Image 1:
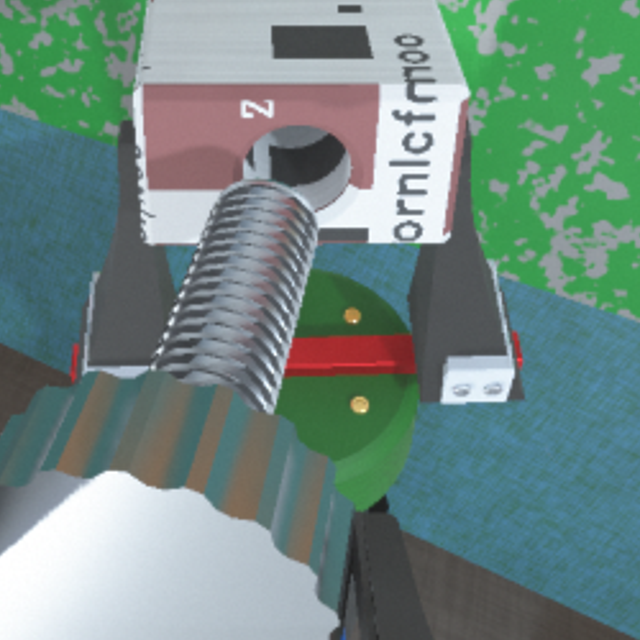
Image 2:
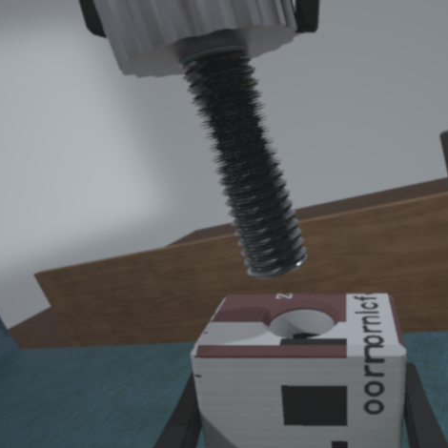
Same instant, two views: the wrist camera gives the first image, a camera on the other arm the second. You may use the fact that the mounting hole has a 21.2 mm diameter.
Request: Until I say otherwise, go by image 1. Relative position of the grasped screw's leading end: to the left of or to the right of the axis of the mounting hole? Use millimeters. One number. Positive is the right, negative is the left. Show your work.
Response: Tip at [265, 221], mounting hole at [297, 177]
Gap along the axis ≈ 17.3 mm
Pushed straight in, it lands at [263, 167]
Its miss has a component of 34.0 px to the left
Scale that way ≈ 5.21 px/mm
Offset = 34.0 / 5.21 = 6.5 mm
Final answer: -6.5
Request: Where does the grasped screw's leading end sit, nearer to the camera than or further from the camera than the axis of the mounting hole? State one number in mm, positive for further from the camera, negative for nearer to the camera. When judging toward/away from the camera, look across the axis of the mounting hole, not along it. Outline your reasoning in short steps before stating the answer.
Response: Image 1: tip at [265, 221], mounting hole at [297, 177]
Image 2: tip at [278, 265], mounting hole at [301, 317]
Let g be the gap along the axis, d the offset away from image 1's camera, and s the offset to the right in image 1
s ≈ -6.5 mm
In image 1 it looks 7.3 mm out along the axis: 0.57 g + 0.82 d + 0.02 s = 7.3
In image 2 it looks 16.6 mm out along the axis: 0.87 g - 0.49 d - 0.03 s = 16.6
Solving: g = 17.2 mm, d = -2.9 mm
Final answer: -2.9
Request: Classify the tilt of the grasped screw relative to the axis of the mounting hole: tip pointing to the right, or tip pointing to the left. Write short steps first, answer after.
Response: Tip at [265, 221]
50 mm back along its center line: [197, 430]
If it were straight, that would be at [274, 436]
The difference has a component of 76.6 px to the left
At about 7.15 px/mm, that's 76.6 / 7.15 = 10.7 mm
Its back end leans asin(10.7 / 50) = 12° that way, so its tip points to the right
Final answer: right
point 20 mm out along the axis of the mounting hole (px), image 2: [298, 259]
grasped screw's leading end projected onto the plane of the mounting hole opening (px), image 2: [282, 314]
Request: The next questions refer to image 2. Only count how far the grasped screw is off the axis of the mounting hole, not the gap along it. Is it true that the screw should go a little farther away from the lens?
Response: No
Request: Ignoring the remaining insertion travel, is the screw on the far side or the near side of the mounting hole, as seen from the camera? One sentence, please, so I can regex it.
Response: It is on the far side.
